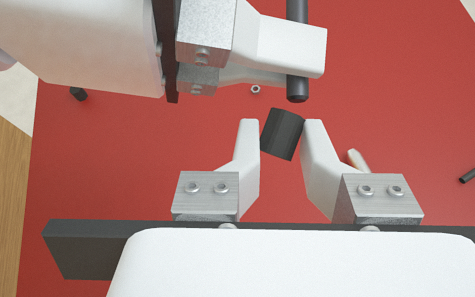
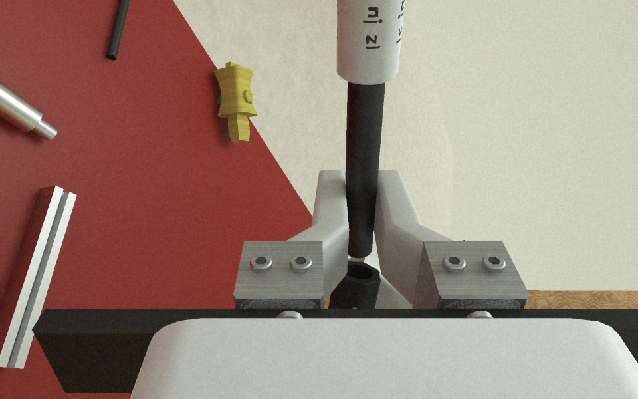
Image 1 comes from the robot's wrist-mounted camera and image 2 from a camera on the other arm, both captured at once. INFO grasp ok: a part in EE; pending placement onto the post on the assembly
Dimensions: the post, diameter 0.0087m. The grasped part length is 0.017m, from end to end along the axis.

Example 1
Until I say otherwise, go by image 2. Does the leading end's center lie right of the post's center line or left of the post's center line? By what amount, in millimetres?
Right, 1 mm
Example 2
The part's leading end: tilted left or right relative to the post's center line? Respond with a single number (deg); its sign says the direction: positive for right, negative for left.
7
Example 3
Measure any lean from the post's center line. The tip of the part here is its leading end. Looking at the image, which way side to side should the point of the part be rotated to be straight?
Left
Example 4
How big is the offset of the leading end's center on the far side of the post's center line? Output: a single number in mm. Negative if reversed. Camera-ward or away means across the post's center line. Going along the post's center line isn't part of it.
-4
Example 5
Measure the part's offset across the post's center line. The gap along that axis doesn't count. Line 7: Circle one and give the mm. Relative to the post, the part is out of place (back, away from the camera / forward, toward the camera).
Forward, toward the camera, 4 mm
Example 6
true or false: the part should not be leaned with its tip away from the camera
true
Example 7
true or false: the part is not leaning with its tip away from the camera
false
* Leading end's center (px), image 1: (288, 114)
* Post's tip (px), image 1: (297, 101)
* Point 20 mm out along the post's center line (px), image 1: (297, 152)
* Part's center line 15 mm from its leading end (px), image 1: (274, 150)
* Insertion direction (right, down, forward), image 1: [0.01, -0.99, 0.12]
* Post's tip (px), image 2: (357, 250)
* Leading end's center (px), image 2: (358, 271)
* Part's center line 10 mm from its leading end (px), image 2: (353, 299)
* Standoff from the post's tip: 5 mm
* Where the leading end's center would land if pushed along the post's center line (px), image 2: (359, 259)
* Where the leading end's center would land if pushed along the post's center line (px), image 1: (288, 100)
